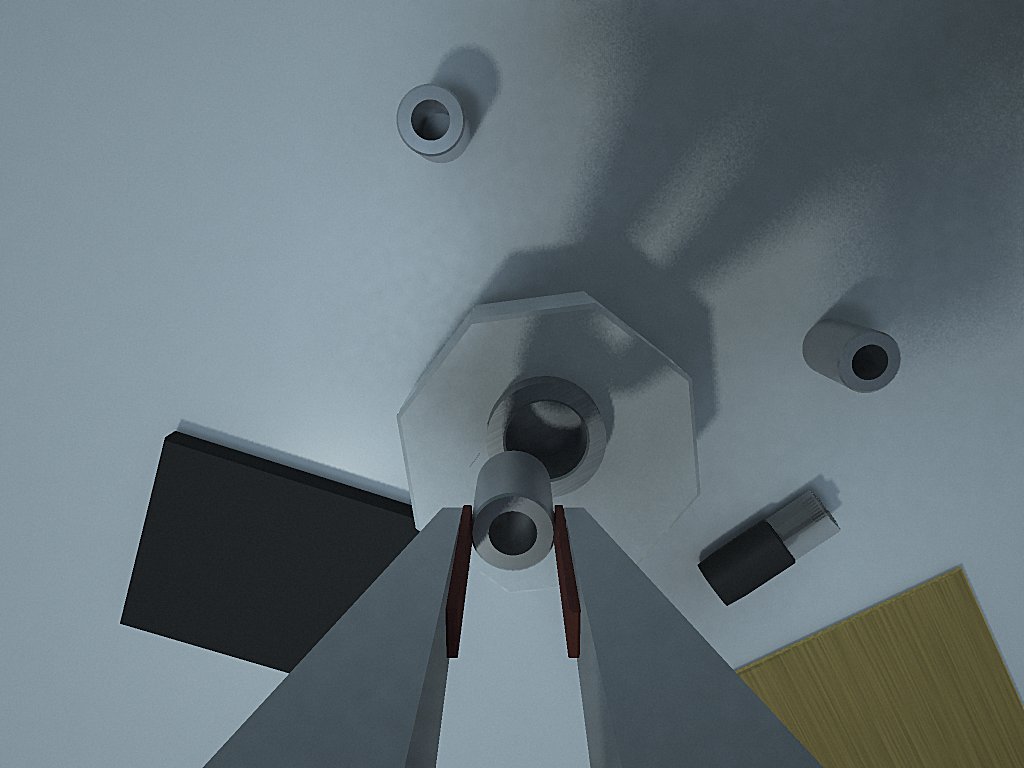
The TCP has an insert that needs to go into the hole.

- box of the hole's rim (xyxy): [505, 402, 587, 479]
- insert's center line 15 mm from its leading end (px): [513, 516]
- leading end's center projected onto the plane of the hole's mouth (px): [513, 461]
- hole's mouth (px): [546, 441]
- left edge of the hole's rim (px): [505, 444]
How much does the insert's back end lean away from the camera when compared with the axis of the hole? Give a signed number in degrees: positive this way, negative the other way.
2
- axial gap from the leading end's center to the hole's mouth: 15.2 mm
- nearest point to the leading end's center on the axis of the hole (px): [549, 463]
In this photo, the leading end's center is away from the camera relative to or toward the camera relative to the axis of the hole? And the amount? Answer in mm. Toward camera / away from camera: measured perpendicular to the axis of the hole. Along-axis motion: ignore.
4.3 mm away
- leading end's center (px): [513, 485]
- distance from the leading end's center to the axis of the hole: 9.0 mm
